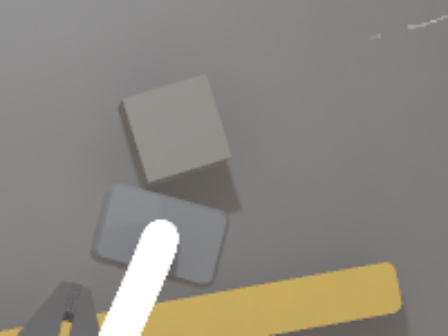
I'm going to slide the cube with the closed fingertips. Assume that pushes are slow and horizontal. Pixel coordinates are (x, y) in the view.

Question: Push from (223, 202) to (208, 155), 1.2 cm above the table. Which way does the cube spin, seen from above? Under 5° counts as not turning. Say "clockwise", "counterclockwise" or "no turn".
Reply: counterclockwise
